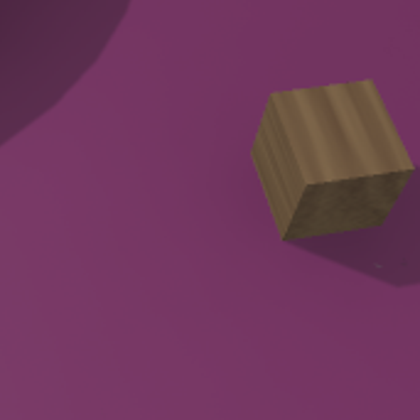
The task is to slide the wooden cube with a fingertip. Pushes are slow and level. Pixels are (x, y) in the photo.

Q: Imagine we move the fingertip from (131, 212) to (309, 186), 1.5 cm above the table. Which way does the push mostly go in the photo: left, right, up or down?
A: right

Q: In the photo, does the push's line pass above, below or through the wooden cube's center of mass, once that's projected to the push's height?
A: Below it

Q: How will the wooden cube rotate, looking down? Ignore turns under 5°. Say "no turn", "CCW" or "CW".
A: CCW
